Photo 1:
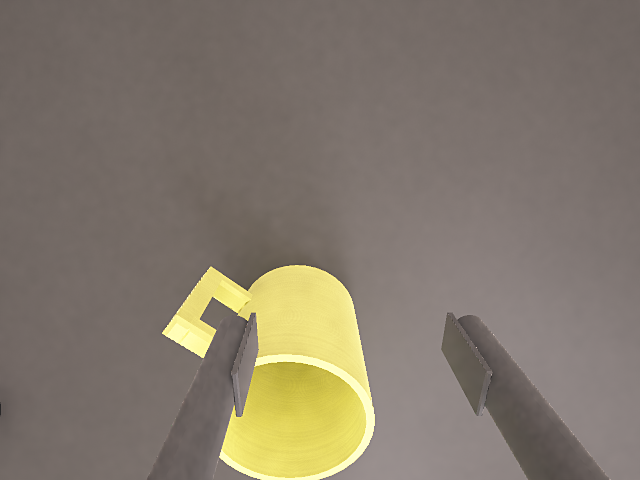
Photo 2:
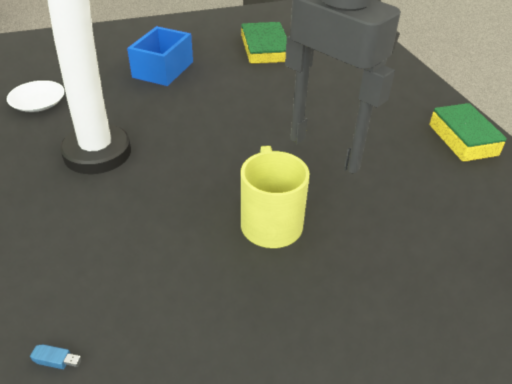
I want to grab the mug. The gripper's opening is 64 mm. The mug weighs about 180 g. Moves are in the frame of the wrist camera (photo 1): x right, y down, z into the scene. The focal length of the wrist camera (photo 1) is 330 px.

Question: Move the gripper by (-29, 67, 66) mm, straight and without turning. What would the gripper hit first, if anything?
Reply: The mug
